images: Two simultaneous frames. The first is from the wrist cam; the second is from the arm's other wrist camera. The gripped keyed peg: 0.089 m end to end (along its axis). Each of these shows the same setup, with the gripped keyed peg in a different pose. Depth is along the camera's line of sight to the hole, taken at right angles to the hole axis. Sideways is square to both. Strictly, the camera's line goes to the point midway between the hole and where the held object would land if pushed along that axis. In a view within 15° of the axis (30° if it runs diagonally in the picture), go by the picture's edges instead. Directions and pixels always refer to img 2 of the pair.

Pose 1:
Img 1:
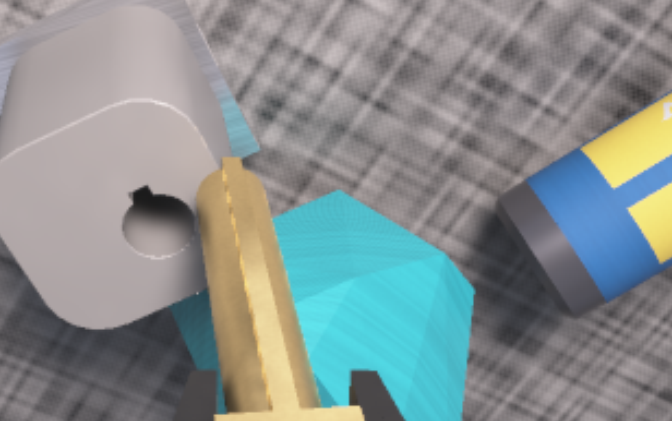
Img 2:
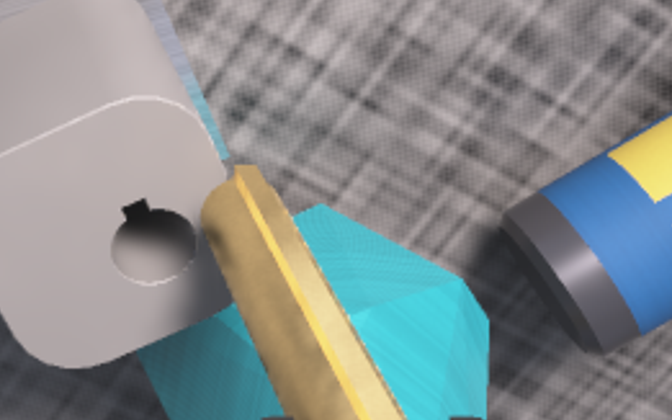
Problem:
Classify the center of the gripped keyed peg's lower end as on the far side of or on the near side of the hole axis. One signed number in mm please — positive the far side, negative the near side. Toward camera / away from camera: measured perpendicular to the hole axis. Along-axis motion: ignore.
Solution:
-0.2

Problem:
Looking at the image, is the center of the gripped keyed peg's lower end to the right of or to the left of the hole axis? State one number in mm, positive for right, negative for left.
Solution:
+13.2

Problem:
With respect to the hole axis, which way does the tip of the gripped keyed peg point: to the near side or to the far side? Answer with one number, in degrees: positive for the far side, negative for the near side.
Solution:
0

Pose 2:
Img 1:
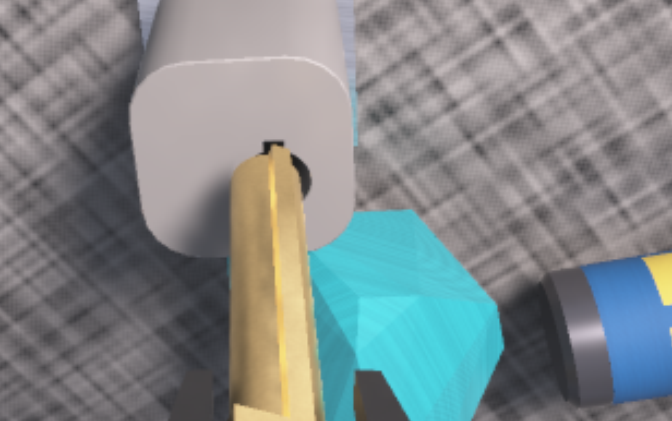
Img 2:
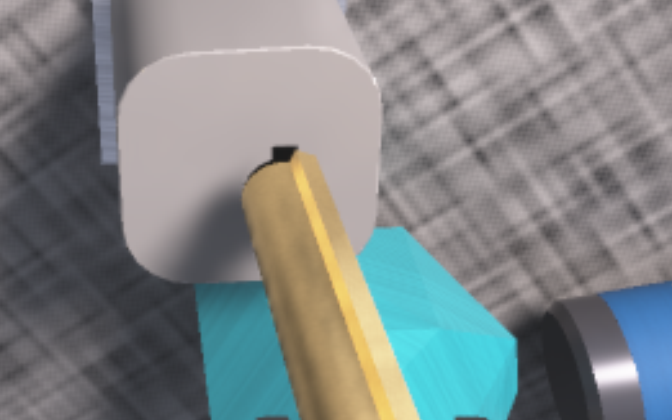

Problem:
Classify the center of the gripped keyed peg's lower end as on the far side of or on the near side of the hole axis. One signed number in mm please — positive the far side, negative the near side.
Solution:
-4.6

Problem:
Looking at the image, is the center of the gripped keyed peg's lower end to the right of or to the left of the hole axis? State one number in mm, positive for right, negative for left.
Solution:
-0.4

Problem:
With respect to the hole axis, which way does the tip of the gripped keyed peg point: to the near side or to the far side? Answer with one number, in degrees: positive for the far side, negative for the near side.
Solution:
-2

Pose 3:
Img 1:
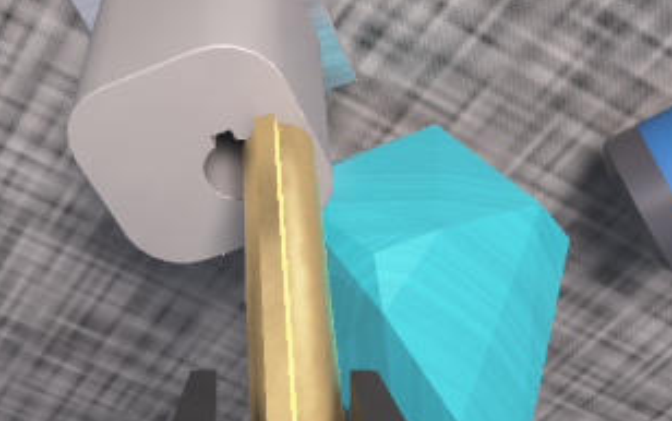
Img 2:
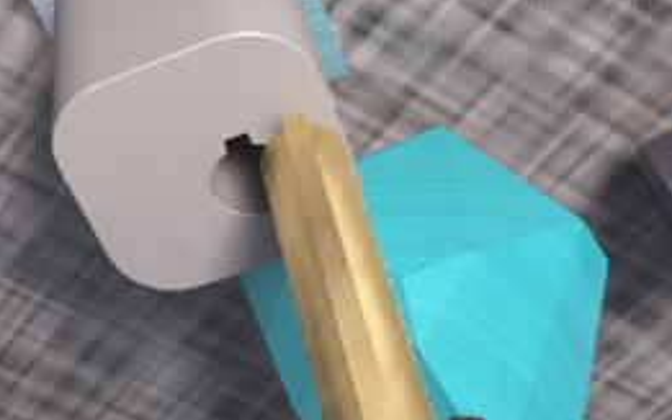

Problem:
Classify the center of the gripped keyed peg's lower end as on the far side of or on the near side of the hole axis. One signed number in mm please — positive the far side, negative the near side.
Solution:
-2.8

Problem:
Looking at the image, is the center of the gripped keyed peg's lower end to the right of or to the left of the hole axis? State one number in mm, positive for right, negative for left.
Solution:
+7.3

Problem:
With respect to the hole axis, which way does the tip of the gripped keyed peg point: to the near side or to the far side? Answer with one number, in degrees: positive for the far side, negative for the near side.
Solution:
-4

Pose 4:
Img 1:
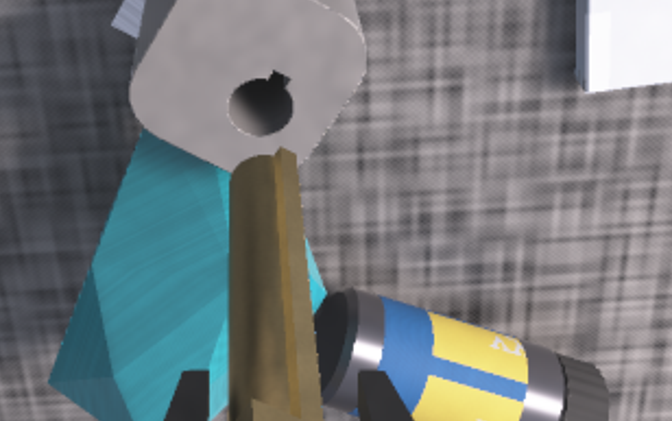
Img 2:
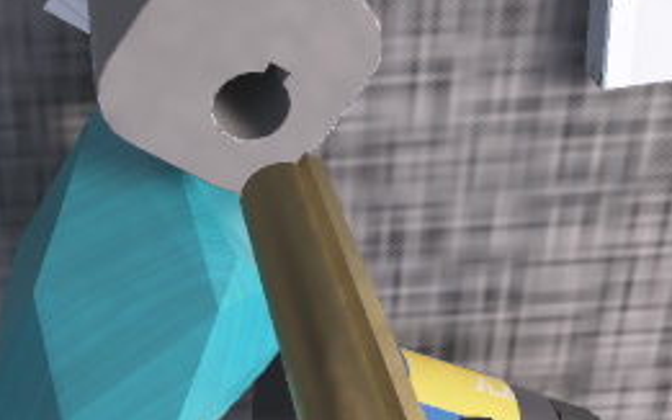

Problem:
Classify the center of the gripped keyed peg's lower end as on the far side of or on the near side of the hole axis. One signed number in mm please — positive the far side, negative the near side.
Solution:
-0.2

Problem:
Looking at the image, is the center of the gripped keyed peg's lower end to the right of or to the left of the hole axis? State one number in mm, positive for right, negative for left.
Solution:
+0.1

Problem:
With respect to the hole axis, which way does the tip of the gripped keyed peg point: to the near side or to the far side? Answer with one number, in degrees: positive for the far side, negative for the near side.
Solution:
0
